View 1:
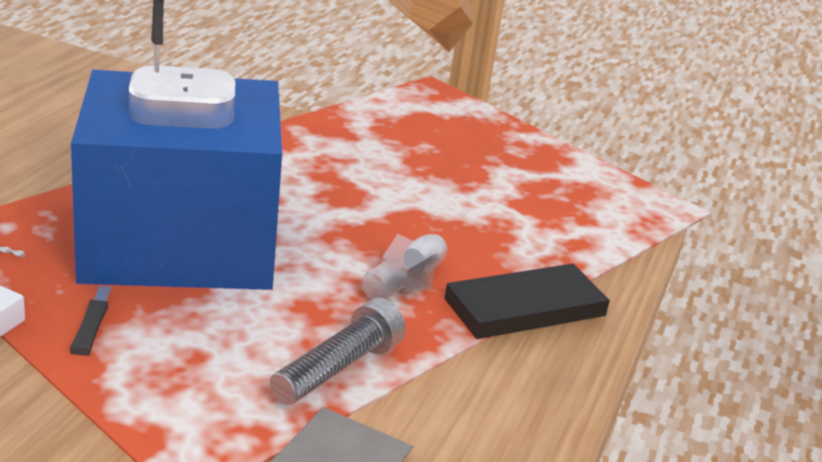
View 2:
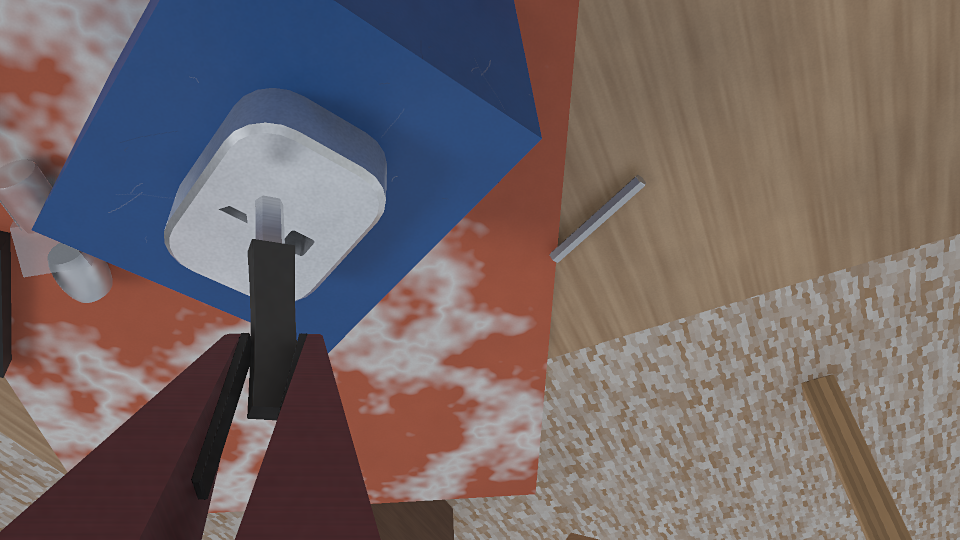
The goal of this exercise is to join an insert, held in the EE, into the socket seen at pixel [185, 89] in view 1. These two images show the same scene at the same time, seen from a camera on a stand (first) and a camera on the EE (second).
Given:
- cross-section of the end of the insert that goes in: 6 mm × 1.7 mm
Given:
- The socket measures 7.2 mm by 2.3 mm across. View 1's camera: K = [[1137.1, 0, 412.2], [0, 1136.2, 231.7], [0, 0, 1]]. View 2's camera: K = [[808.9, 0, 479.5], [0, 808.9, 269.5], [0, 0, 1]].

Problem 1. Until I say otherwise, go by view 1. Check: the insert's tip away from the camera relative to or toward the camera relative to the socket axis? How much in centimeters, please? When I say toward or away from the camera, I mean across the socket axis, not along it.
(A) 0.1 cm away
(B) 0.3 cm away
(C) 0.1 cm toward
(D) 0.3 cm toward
B
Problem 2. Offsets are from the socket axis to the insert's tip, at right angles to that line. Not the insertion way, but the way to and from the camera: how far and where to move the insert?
3 mm closer to the camera
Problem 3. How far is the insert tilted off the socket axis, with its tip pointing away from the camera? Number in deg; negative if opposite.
-9
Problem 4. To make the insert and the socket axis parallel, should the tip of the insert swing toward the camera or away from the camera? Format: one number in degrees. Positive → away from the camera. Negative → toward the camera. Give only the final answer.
+9
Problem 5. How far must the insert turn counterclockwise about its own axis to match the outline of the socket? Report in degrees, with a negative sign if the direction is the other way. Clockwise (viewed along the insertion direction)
-15
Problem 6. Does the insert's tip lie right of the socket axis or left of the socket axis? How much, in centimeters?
Left, 1.4 cm
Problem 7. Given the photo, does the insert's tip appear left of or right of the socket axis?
Left
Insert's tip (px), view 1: (156, 71)
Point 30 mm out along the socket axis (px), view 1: (186, 30)
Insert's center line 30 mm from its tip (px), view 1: (158, 9)
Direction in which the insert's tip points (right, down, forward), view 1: [-0.11, 0.92, 0.36]
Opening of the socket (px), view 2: (235, 213)
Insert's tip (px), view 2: (270, 199)
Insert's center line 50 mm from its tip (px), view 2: (274, 404)
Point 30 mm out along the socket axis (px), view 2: (212, 310)
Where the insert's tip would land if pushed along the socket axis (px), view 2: (274, 177)
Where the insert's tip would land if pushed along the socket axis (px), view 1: (156, 85)
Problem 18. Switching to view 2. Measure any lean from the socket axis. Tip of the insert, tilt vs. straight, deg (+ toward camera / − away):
4°
